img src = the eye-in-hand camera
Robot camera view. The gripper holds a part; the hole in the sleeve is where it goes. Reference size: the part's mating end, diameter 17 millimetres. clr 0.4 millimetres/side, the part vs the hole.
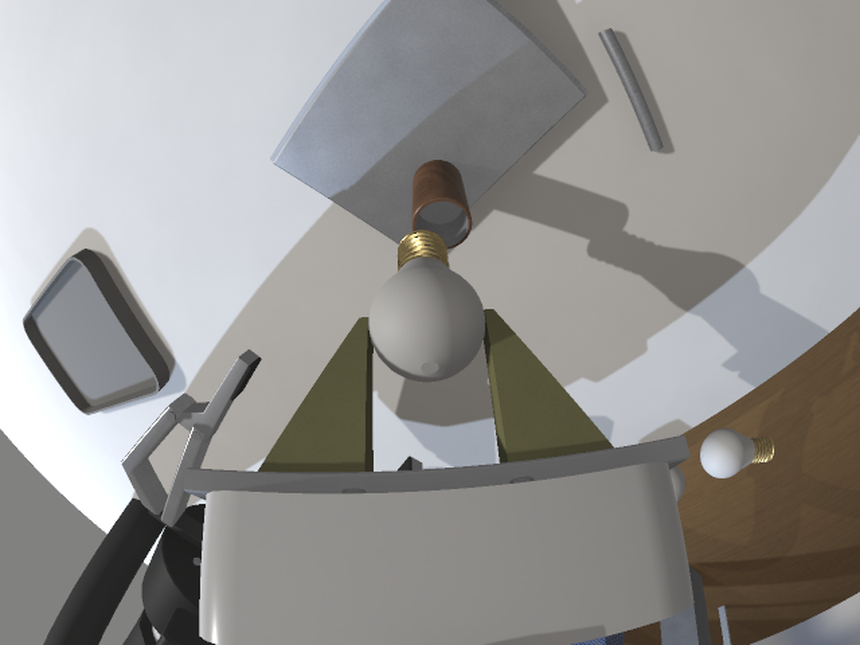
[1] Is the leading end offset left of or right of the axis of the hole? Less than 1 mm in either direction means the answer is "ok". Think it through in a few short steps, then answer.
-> Leading end at (422, 249), hole at (442, 225)
Gap along the axis ≈ 2.2 mm
Pushed straight in, it lands at (422, 246)
Its miss has a component of 21.2 px left
Scale that way ≈ 2.95 px/mm
Offset = 21.2 / 2.95 = 7.2 mm
=> left

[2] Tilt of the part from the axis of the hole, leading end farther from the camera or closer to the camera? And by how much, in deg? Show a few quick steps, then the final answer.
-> If it were straight, the part would be seen about 32° from end-on
It's seen about 34° from end-on
Its back end leans 34 - 32 = 2° farther from the camera, so its leading end points closer to the camera
=> closer, 2 degrees

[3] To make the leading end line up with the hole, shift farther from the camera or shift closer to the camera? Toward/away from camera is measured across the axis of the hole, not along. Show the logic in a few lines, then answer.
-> Leading end at (422, 249), hole at (442, 225)
Gap along the axis ≈ 2.2 mm
Pushed straight in, it lands at (422, 246)
Its miss has a component of 19.9 px farther from the camera
Scale that way ≈ 2.52 px/mm
Offset = 19.9 / 2.52 = 7.9 mm
=> closer

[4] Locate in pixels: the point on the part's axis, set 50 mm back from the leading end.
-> (429, 360)

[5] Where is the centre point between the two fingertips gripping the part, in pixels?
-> (426, 321)

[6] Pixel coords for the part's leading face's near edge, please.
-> (420, 230)

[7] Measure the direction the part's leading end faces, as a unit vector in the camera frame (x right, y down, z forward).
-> [-0.05, -0.69, 0.72]

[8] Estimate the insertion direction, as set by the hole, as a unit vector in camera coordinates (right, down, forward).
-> [-0.03, -0.67, 0.74]

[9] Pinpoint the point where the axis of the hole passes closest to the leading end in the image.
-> (442, 228)

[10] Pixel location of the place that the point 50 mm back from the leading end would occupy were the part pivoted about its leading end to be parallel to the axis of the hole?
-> (424, 357)
